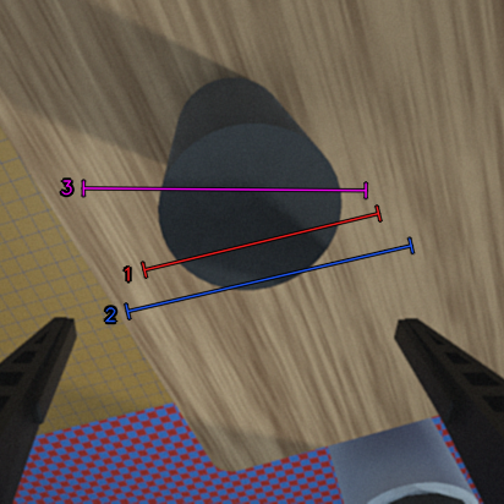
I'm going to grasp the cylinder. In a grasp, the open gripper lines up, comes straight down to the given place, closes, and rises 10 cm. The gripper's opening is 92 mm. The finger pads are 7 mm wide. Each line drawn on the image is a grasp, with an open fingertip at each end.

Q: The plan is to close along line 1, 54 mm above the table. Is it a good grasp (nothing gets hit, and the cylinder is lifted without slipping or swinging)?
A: No.
